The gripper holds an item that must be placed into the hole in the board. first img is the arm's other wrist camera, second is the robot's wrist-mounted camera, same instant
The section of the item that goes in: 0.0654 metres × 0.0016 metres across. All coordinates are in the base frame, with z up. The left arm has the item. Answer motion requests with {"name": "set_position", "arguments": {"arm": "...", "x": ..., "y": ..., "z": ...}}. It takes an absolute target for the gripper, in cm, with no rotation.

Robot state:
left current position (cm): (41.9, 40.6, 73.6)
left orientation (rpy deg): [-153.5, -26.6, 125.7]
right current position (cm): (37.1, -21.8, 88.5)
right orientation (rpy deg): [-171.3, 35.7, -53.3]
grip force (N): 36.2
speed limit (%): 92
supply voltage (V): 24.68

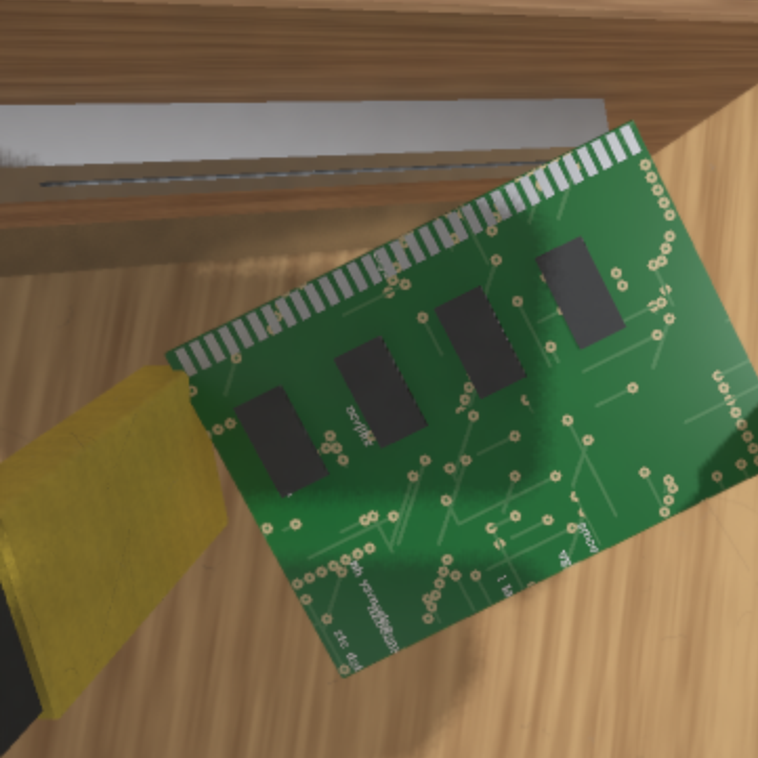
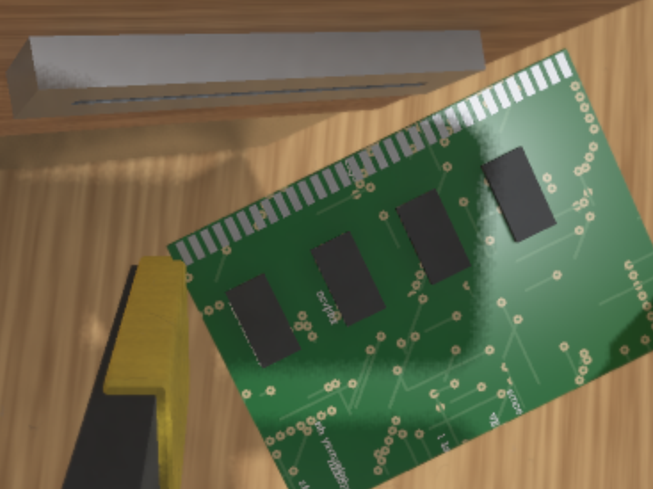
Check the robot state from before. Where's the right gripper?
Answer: (37.1, -21.8, 88.5)
